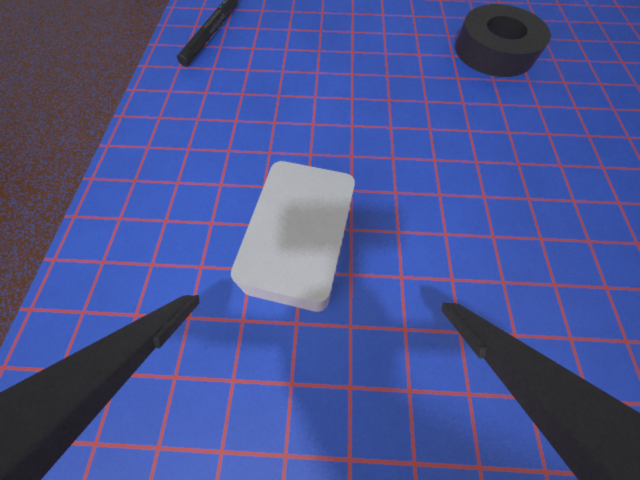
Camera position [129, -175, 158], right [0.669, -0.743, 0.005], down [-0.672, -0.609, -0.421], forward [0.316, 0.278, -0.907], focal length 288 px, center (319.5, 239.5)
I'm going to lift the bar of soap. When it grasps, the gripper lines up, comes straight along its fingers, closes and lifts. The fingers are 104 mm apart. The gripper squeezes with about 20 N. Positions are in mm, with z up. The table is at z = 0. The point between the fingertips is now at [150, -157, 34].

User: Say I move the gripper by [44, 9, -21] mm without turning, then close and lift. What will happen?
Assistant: A finger hits the bar of soap on the way in.

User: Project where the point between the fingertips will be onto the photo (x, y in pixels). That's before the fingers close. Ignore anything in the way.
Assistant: [361, 241]

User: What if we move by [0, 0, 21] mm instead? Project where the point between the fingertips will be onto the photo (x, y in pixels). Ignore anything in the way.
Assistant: [320, 289]

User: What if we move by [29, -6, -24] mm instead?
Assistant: [363, 279]

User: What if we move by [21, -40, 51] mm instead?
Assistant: [492, 300]
